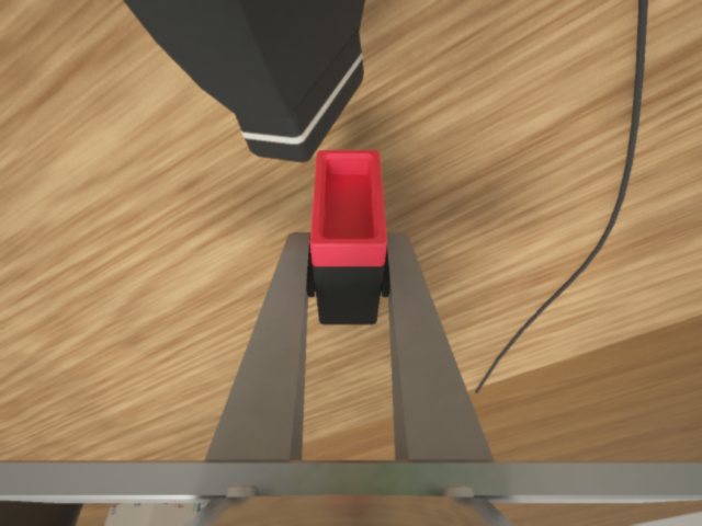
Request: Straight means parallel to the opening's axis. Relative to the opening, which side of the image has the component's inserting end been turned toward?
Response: Right
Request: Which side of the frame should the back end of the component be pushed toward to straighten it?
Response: Right
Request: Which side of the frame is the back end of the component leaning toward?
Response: Left
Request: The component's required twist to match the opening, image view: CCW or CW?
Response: CCW
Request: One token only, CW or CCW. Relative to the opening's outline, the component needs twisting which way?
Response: CCW
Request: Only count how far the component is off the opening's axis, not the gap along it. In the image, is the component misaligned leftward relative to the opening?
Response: Yes
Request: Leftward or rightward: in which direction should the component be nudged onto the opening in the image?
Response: Rightward
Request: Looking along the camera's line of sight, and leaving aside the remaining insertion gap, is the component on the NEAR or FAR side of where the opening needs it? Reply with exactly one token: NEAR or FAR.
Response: NEAR
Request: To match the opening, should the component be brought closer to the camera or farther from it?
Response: Farther
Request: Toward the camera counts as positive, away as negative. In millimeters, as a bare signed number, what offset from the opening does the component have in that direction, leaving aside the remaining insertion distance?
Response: 5.2
